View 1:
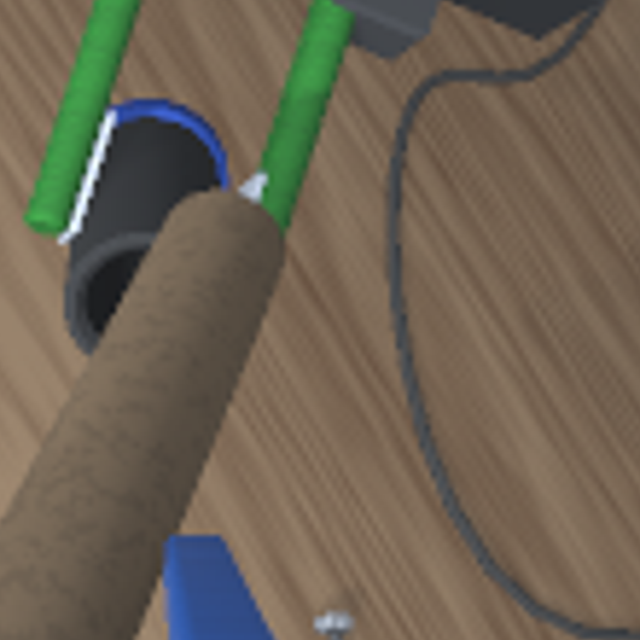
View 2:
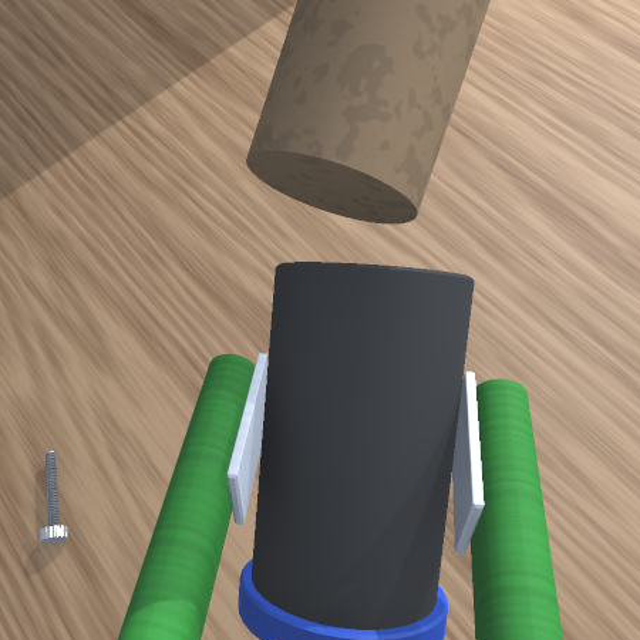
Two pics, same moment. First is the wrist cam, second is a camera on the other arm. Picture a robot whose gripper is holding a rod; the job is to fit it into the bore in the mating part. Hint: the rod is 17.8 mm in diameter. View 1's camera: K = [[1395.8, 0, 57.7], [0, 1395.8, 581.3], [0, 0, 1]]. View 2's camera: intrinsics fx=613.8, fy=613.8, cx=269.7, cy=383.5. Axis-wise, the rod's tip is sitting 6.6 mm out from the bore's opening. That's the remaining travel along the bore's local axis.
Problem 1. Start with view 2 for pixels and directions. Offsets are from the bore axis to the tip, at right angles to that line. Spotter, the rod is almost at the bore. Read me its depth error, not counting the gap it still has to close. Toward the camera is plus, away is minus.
+16.2 mm
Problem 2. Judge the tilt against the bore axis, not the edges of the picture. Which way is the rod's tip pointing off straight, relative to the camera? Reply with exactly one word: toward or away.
toward
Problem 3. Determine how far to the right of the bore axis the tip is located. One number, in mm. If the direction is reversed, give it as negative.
-5.5
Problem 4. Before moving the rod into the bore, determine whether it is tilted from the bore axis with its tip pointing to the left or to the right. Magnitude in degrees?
left, 13 degrees
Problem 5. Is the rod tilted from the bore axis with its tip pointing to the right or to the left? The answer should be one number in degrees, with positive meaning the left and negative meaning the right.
+13
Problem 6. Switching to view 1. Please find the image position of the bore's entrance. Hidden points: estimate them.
[144, 308]
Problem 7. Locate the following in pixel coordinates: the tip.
[222, 249]
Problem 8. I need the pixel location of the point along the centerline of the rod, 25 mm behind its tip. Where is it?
[178, 342]
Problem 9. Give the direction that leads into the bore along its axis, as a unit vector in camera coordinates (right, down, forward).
[0.06, -0.66, 0.75]
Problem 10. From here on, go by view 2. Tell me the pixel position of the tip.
[330, 190]
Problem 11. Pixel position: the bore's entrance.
[372, 271]
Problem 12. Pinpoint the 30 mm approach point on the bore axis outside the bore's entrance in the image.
[397, 18]
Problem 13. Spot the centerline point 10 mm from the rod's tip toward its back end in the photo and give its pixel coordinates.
[363, 92]
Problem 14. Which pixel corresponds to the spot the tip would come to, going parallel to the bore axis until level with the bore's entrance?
[324, 257]
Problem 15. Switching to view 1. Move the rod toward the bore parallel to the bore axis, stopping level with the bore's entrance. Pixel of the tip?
[221, 227]
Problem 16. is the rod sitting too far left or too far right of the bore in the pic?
too far right
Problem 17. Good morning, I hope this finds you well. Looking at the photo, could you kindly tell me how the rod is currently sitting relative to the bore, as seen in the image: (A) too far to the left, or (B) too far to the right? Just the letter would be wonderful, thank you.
B
